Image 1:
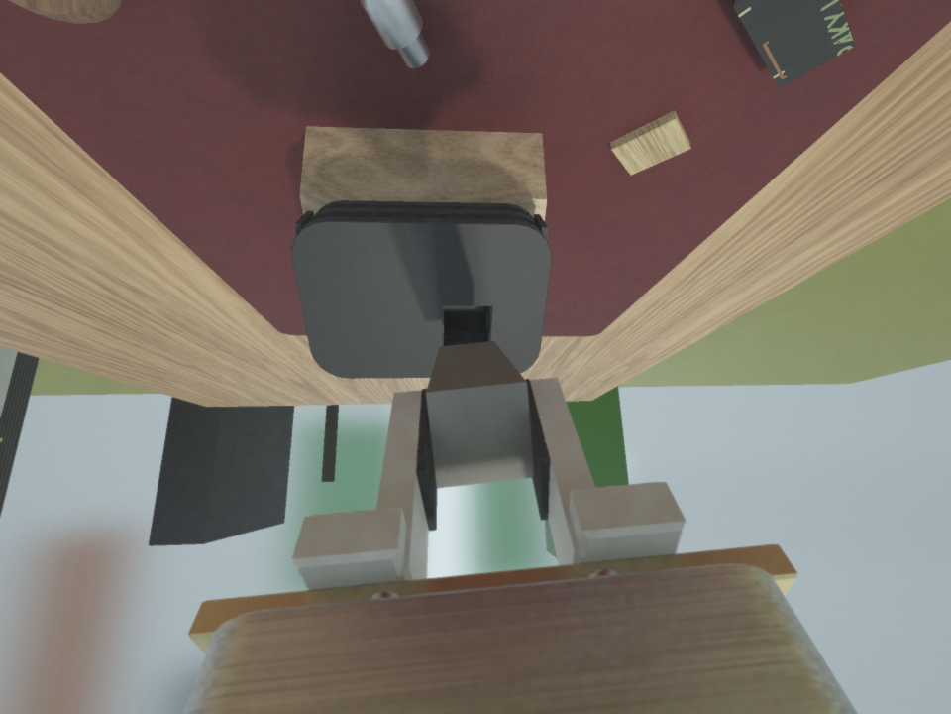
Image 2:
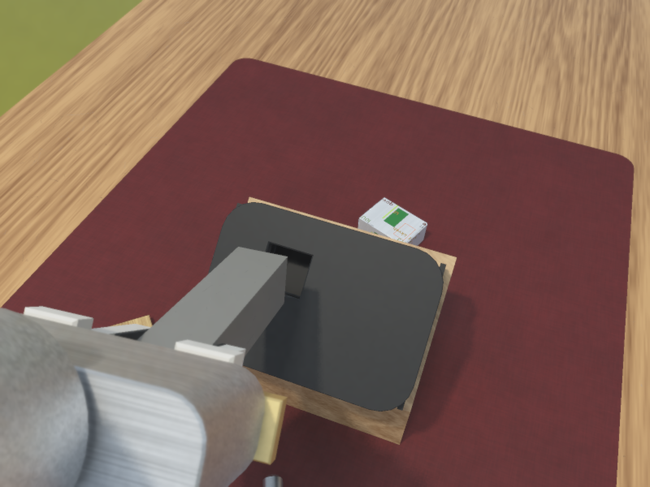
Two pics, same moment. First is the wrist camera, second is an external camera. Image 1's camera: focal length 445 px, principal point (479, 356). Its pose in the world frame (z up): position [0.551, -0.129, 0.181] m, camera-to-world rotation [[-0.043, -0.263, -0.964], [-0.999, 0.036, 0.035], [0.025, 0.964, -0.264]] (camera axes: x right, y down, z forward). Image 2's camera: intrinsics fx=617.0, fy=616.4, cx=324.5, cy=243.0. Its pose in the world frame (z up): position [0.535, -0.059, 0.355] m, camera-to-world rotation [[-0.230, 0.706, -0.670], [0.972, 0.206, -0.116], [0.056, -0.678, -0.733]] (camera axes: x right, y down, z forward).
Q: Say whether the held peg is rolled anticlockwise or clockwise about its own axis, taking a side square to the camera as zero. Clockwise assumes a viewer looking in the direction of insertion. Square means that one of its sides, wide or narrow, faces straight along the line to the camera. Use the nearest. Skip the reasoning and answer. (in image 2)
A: anticlockwise
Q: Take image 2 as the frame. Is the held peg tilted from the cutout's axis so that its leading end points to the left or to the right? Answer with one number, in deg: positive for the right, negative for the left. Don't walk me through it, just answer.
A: +6
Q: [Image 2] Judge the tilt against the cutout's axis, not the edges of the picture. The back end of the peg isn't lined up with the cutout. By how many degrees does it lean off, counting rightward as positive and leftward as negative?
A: -6°
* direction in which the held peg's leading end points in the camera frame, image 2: [0.27, -0.36, 0.89]
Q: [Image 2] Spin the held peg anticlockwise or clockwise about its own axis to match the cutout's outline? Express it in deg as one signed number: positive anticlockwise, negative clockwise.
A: -6
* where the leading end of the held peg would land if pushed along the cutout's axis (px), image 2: (283, 275)
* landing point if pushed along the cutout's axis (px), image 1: (466, 325)
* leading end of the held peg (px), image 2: (261, 275)
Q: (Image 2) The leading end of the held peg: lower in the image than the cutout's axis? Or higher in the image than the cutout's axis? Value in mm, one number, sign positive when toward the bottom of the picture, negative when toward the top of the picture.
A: +2.0
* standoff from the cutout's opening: 41.2 mm
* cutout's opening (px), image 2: (283, 271)
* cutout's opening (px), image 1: (466, 328)
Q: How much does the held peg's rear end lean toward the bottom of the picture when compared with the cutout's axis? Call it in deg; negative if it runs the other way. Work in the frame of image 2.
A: +24
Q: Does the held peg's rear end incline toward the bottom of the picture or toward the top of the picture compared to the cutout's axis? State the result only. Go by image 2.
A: down
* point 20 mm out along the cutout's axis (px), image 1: (468, 348)
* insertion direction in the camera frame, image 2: [0.18, 0.05, 0.98]
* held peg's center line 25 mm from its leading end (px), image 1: (471, 382)
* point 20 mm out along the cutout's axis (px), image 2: (273, 271)
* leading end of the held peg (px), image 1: (469, 370)
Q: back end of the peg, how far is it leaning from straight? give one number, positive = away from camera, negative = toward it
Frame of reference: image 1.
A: -25°
